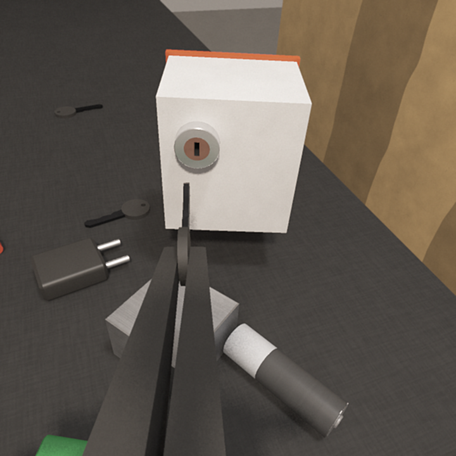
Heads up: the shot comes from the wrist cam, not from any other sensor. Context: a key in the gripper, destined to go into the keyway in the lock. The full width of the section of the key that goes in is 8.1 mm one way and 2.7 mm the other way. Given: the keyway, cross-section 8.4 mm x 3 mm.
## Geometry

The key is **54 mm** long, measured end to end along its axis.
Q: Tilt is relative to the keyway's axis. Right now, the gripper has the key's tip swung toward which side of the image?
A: Left
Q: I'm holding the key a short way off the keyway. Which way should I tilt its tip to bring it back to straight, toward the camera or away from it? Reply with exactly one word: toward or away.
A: away
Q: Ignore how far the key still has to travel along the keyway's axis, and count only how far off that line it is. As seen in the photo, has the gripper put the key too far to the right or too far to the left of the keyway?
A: It has put it too far to the left.
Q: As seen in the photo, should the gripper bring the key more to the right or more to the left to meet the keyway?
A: It should bring it more to the right.
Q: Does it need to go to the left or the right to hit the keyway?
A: right
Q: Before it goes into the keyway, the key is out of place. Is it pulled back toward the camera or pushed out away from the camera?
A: Pulled back
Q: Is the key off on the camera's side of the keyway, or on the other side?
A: the camera's side
